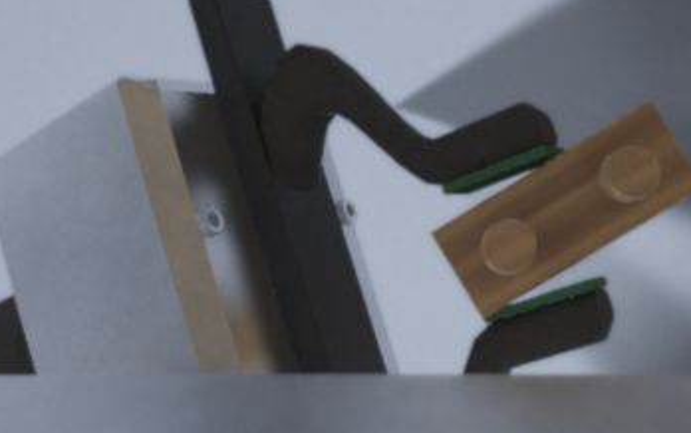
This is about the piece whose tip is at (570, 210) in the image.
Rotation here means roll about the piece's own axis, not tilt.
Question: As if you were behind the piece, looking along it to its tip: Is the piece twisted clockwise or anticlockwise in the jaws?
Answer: clockwise
